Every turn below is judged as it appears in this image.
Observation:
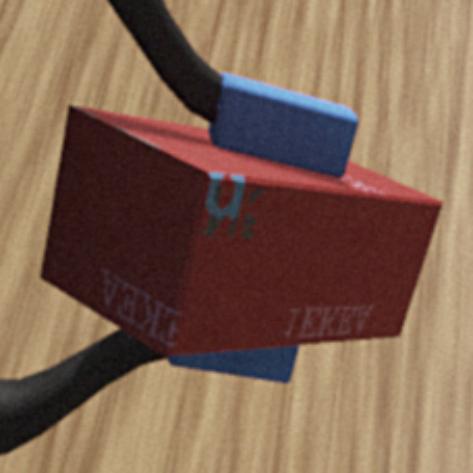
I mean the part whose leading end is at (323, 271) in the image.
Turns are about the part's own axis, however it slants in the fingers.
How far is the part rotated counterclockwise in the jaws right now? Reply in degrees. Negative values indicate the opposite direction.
-3.3

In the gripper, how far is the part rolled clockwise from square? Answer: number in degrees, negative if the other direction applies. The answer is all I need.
3.3

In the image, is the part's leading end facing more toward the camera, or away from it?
Toward
